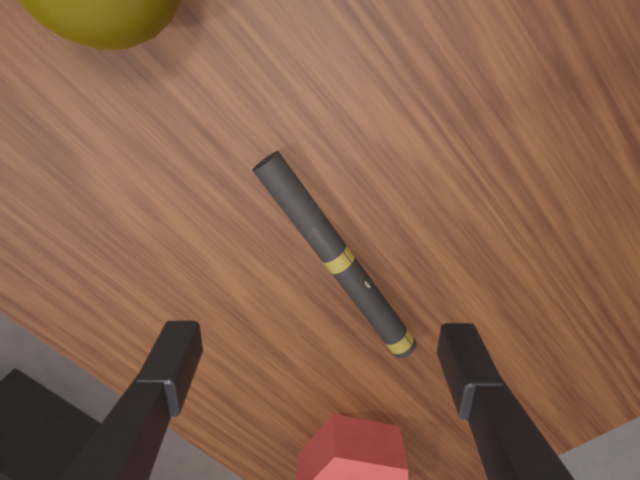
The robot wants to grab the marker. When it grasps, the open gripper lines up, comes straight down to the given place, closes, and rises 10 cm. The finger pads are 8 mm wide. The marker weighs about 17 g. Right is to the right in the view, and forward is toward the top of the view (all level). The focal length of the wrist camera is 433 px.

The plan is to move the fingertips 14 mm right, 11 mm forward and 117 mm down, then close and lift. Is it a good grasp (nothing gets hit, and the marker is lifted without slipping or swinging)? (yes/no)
no

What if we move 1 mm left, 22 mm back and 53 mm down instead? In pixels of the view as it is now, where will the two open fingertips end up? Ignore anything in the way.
(238, 296) and (396, 297)

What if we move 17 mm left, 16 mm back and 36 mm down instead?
(184, 306) and (360, 307)

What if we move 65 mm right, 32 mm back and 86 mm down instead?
(391, 273) and (523, 275)

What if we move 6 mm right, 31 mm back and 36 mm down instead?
(253, 341) and (422, 342)
